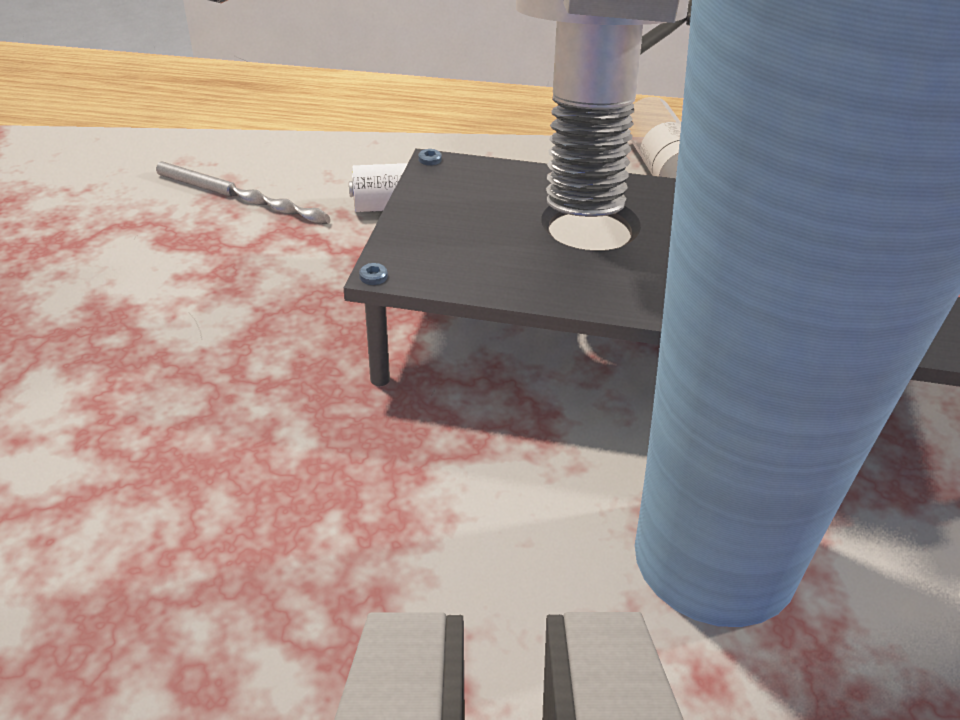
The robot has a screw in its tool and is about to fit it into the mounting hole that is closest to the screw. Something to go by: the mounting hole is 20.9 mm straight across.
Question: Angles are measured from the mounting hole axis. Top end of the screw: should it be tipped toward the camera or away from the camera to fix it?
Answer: toward

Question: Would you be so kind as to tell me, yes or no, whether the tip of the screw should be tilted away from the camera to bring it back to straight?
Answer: Yes

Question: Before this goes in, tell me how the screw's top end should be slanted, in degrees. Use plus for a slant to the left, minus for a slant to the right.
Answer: -2°

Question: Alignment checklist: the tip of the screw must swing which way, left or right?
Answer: left

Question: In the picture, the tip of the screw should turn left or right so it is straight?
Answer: left

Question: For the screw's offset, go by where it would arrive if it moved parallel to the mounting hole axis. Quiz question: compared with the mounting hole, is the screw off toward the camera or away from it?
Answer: Away from it

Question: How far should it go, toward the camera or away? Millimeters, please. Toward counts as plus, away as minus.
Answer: +0.7 mm

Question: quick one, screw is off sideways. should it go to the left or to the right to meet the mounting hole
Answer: to the right

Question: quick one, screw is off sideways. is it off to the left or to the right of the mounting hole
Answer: to the left
